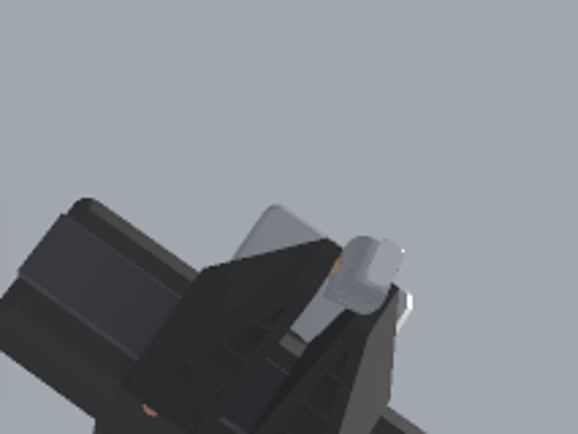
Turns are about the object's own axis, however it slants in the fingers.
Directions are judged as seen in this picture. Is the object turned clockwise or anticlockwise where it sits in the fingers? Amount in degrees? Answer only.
Anticlockwise, 11°
